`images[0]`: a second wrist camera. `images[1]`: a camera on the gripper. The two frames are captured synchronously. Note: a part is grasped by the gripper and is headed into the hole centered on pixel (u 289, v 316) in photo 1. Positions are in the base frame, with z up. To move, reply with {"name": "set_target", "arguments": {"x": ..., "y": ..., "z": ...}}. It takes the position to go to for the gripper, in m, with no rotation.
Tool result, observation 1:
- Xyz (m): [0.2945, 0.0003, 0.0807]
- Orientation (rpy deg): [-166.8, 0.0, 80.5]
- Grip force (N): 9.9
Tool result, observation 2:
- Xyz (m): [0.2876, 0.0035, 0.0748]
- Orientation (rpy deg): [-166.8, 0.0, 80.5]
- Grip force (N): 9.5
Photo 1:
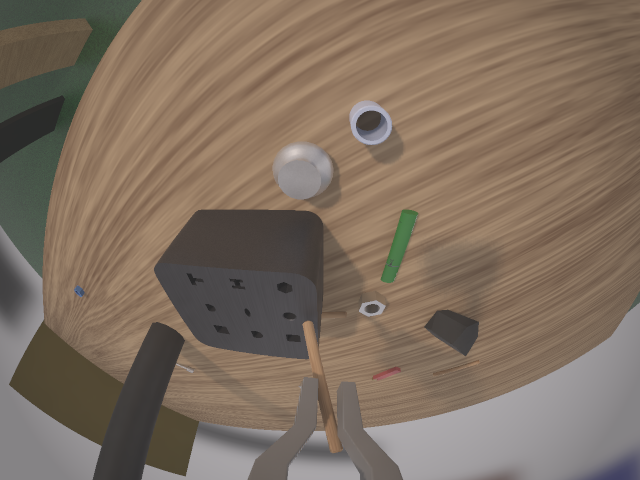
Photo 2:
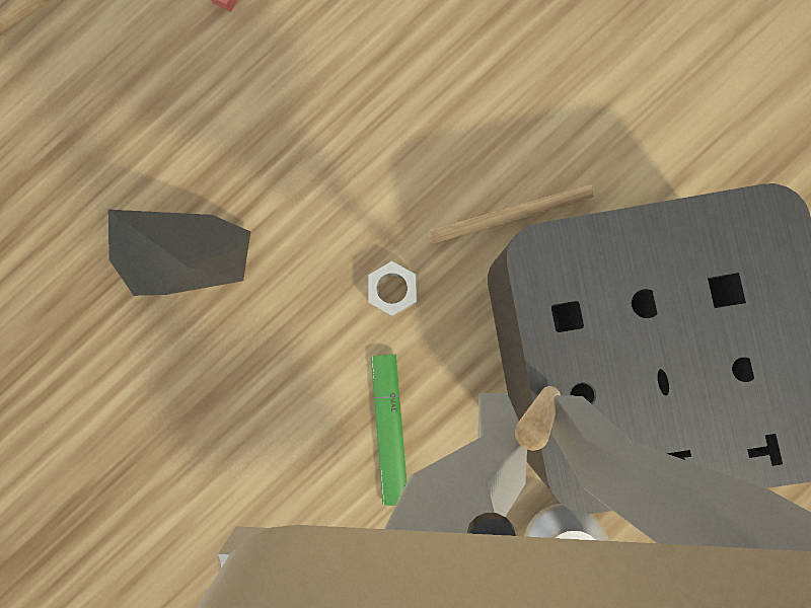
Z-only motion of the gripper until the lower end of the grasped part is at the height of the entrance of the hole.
{"name": "set_target", "arguments": {"x": 0.2876, "y": 0.0035, "z": 0.0729}}

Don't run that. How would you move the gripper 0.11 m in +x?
{"name": "set_target", "arguments": {"x": 0.3976, "y": 0.0035, "z": 0.0748}}
